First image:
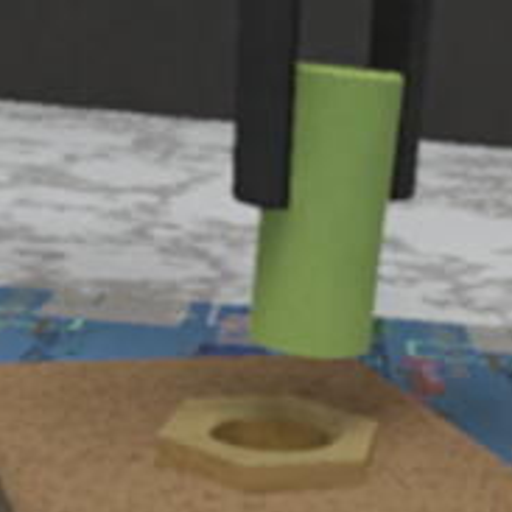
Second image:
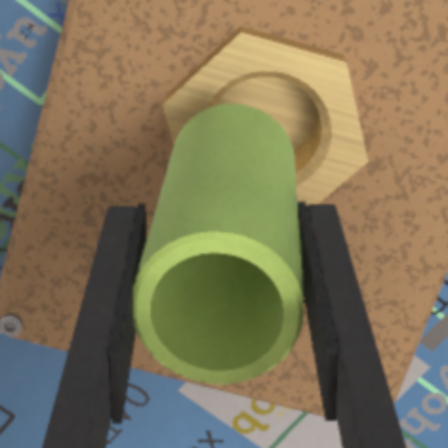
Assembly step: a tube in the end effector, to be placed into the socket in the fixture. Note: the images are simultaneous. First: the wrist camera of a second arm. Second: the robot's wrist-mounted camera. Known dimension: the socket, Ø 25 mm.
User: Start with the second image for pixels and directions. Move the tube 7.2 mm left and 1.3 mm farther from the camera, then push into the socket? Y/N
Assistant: No. That move goes the wrong way. Tilt the tube's rear end 2 degrees right, pivoting on its tip. Shift the tube 7.2 mm right and 1.3 mm farther from the camera. Then guide it straight in.
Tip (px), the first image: (308, 341)
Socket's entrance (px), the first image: (271, 427)
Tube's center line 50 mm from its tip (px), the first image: (337, 84)
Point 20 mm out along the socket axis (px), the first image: (277, 332)
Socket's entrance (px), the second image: (266, 133)
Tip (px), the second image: (233, 161)
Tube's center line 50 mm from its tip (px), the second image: (218, 301)
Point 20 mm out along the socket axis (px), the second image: (269, 171)
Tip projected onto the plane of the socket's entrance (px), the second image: (233, 129)
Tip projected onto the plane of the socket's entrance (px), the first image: (302, 424)
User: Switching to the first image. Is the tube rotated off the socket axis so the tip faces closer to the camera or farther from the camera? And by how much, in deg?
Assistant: Closer, 1 degree
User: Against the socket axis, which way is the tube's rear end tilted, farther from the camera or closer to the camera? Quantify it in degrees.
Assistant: Farther, 1 degree
